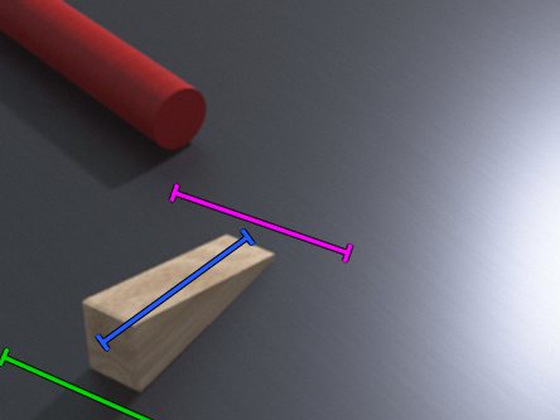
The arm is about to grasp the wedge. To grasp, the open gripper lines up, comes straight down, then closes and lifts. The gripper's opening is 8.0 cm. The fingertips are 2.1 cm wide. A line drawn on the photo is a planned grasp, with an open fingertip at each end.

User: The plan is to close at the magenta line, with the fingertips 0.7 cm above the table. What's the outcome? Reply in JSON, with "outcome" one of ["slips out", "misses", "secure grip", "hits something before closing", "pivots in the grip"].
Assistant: {"outcome": "misses"}
